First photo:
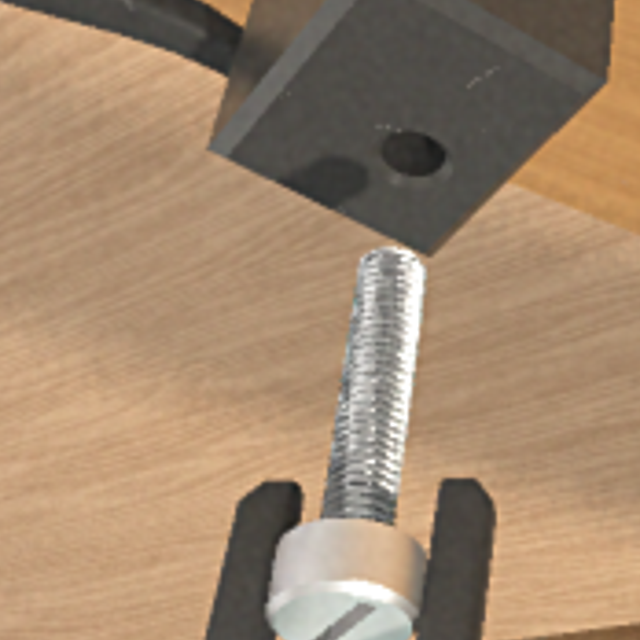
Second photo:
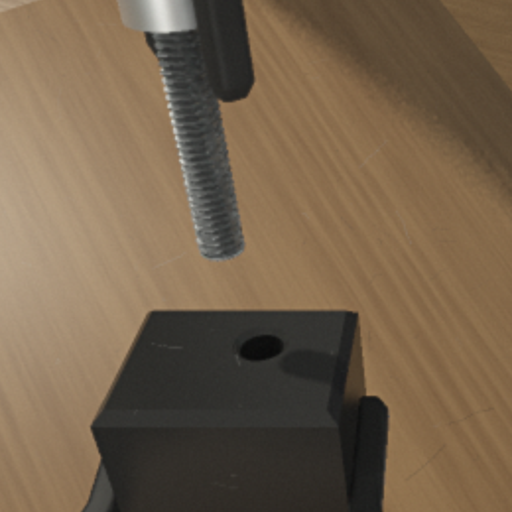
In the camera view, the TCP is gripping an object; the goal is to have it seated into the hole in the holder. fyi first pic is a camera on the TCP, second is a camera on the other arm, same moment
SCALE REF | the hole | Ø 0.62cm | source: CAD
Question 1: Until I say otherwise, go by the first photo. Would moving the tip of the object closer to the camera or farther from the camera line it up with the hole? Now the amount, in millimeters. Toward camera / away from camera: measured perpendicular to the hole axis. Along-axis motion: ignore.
2.7 mm farther

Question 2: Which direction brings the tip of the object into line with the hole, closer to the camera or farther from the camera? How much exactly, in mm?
2.7 mm farther

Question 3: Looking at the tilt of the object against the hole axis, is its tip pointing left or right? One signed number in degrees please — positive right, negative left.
-2

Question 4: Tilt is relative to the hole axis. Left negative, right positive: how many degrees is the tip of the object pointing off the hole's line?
-2°

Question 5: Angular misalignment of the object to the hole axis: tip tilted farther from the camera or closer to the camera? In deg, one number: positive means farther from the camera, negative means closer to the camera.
0

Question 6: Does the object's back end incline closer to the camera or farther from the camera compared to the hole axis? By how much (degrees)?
0°
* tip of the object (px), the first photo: (393, 266)
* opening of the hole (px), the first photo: (411, 160)
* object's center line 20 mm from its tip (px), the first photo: (367, 451)
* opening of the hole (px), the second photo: (261, 343)
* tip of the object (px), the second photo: (222, 250)
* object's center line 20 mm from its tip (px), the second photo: (193, 103)
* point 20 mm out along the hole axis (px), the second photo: (238, 221)
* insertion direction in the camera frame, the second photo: [0.00, 0.80, 0.59]
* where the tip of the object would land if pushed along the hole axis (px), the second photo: (241, 347)
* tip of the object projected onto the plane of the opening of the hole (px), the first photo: (417, 141)

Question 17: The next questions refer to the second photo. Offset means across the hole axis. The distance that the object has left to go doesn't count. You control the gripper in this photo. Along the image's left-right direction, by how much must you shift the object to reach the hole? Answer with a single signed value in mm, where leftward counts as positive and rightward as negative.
-2.7 mm

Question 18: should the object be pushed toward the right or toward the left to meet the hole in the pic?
toward the right
